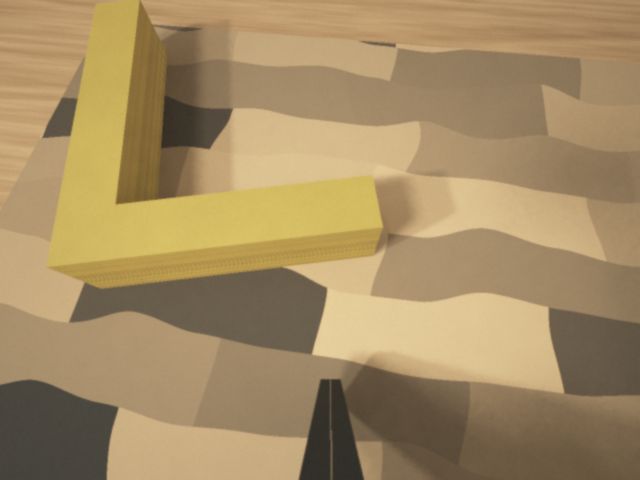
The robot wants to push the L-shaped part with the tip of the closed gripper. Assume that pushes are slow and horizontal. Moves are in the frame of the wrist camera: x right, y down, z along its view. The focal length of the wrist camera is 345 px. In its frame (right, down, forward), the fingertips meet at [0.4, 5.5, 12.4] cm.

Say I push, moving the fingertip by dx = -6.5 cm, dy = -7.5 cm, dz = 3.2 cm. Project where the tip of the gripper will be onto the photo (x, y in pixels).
[183, 195]

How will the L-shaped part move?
It slides along with almost no turn.

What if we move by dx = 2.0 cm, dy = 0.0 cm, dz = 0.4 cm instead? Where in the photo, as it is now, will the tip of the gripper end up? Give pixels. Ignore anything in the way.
[384, 388]
